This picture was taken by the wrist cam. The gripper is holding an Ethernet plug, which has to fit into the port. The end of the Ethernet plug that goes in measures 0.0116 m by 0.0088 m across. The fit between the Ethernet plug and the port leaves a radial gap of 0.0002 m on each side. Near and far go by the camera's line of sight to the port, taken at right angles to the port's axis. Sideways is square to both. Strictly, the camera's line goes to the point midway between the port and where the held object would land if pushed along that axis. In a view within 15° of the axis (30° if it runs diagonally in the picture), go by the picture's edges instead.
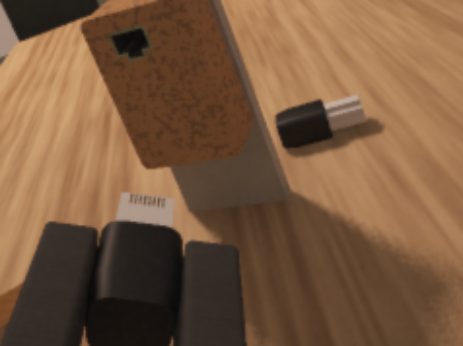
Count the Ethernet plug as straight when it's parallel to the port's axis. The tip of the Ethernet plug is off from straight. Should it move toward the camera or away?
toward

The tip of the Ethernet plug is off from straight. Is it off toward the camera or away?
away

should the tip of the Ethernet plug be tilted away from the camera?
no

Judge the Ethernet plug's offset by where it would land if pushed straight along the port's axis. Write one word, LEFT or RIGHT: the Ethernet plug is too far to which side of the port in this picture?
RIGHT

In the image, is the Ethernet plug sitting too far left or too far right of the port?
Right

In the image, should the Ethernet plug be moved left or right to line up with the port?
Left

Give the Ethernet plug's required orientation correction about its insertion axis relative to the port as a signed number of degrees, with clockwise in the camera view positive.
-29°

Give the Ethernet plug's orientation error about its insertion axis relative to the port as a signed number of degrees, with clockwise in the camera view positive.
29°

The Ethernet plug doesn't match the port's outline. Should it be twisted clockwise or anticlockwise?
anticlockwise

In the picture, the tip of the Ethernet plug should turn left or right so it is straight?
right

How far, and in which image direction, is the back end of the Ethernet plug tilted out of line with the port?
11° to the right
